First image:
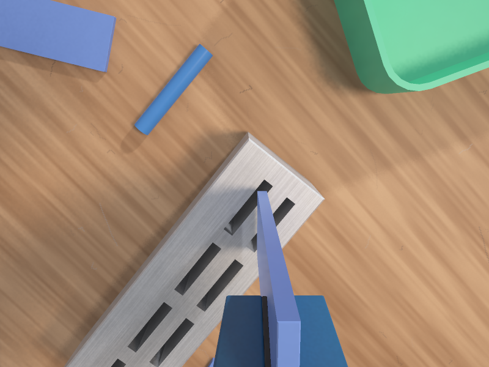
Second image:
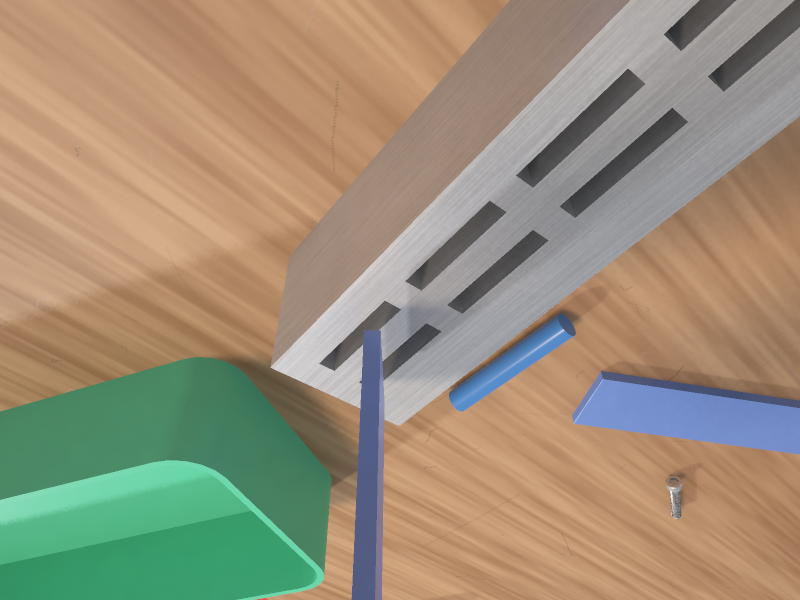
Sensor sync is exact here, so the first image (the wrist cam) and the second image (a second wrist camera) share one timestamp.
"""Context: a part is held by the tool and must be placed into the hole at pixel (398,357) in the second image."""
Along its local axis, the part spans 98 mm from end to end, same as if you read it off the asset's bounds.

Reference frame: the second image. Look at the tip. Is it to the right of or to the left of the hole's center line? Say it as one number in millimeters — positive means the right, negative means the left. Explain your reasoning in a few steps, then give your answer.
Tip at (374, 368), hole at (398, 357)
Gap along the axis ≈ 6.8 mm
Pushed straight in, it lands at (375, 346)
Its miss has a component of 23.2 px to the left
Scale that way ≈ 4.33 px/mm
Offset = 23.2 / 4.33 = 5.4 mm
=> -5.4
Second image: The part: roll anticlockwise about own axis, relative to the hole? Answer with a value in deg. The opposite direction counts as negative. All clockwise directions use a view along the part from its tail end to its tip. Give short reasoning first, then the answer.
Across its tip, its midline runs from (366, 368) to (382, 368)
Matched to the hole, that would run from (368, 365) to (381, 371)
So it's rolled about 39° anticlockwise
=> 39
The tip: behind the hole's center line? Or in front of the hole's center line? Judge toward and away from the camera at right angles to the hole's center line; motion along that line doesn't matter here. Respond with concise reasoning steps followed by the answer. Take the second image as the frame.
The second image: tip at (374, 368), hole at (398, 357)
The first image: tip at (261, 222), hole at (248, 207)
Let g be the gap along the axis, d the offset away from the second image's camera, and s the offset to the right in the second image
s ≈ -5.4 mm
In the second image it looks 2.4 mm out along the axis: 0.75 g + 0.66 d + 0.01 s = 2.4
In the first image it looks 5.9 mm out along the axis: 0.24 g - 0.97 d - 0.07 s = 5.9
Solving: g = 6.8 mm, d = -4.0 mm
=> in front
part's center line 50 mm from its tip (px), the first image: (269, 274)
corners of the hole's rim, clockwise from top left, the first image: (264, 179), (273, 186), (232, 235), (223, 229)
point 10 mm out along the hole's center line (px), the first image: (248, 214)
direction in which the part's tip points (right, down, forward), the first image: [0.00, -0.18, 0.98]
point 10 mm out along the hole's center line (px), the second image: (398, 391)
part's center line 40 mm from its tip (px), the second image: (370, 538)
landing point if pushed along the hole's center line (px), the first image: (261, 218)
